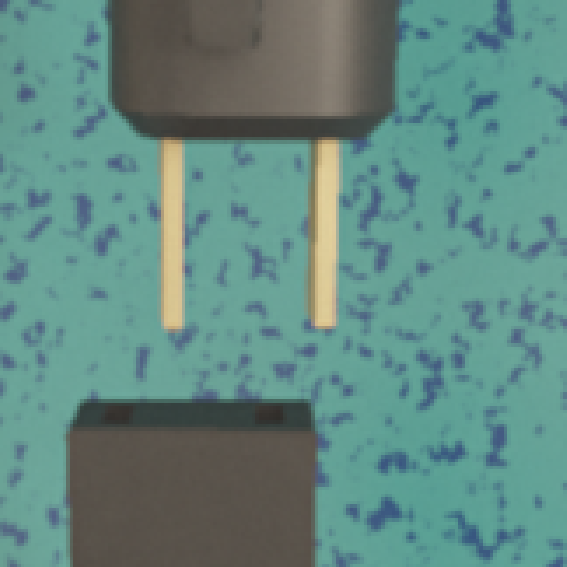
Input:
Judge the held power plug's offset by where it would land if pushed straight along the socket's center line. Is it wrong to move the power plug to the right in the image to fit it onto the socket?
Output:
Yes

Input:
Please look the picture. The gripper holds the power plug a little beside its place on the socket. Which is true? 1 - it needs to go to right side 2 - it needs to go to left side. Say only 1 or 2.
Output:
2

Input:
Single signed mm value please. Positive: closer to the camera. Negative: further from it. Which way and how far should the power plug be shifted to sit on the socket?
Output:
6

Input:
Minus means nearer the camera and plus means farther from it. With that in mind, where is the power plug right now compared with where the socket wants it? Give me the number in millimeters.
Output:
+6 mm

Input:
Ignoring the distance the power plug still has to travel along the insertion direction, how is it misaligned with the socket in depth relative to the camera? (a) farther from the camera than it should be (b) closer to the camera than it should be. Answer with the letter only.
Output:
a
